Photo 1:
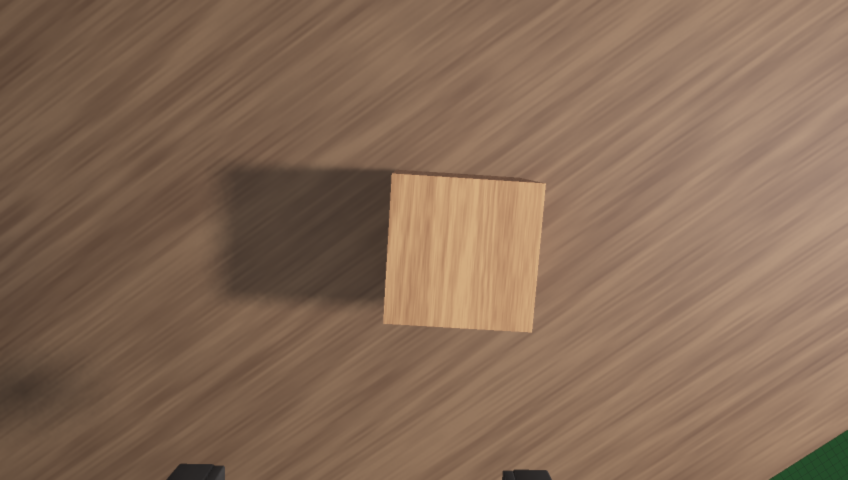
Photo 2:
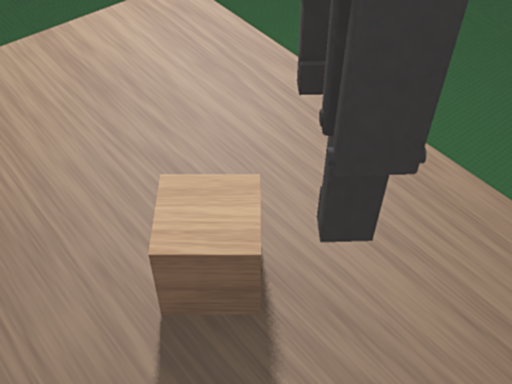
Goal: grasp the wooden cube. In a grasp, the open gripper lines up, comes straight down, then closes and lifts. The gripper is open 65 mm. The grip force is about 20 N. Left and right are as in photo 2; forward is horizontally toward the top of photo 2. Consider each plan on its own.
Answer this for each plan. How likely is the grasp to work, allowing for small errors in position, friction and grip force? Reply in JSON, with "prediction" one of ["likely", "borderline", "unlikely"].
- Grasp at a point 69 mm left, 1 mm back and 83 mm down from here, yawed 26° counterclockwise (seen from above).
{"prediction": "unlikely"}
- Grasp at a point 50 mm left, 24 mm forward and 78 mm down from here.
{"prediction": "likely"}
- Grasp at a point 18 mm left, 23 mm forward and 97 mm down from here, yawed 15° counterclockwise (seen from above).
{"prediction": "unlikely"}
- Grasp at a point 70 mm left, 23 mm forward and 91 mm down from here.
{"prediction": "likely"}
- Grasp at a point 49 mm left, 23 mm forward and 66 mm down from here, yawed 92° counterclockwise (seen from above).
{"prediction": "likely"}
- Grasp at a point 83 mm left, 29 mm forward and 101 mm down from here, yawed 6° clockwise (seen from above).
{"prediction": "unlikely"}
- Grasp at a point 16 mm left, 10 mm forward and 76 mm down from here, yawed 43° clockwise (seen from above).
{"prediction": "unlikely"}
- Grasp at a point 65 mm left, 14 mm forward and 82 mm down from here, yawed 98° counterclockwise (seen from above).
{"prediction": "unlikely"}
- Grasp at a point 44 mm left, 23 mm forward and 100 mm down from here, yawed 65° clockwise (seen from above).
{"prediction": "unlikely"}
